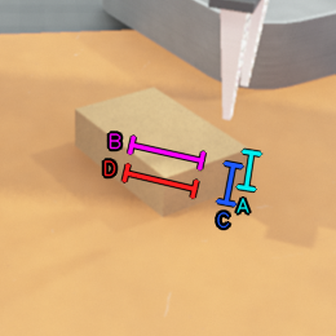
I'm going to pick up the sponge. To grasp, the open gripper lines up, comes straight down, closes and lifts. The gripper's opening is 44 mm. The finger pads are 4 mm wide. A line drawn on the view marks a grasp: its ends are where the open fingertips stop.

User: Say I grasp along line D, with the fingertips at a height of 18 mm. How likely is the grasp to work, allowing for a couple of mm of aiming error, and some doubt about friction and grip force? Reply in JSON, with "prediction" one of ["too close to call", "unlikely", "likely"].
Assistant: {"prediction": "unlikely"}
